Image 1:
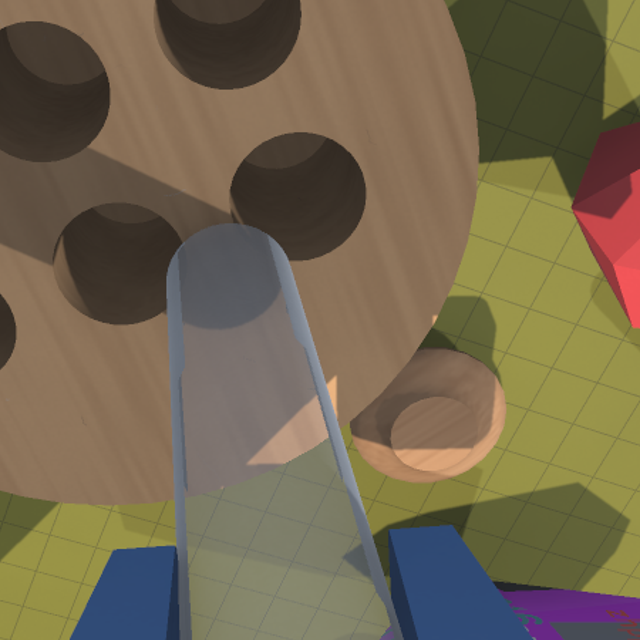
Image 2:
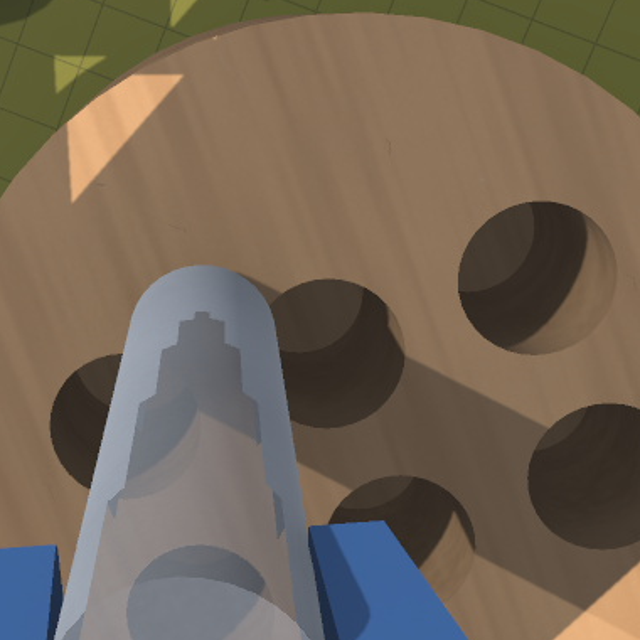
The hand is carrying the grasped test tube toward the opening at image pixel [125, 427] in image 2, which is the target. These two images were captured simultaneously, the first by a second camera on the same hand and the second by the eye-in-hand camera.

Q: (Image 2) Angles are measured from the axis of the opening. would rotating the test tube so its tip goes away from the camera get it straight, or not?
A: yes
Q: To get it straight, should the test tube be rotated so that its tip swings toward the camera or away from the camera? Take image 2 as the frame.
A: Away from the camera
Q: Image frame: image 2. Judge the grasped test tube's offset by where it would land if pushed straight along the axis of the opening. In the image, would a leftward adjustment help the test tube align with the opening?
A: Yes
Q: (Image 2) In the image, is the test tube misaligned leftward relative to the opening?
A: No
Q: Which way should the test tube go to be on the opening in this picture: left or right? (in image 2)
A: left
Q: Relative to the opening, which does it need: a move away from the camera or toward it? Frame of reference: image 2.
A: away
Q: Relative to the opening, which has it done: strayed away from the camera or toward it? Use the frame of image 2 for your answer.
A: toward
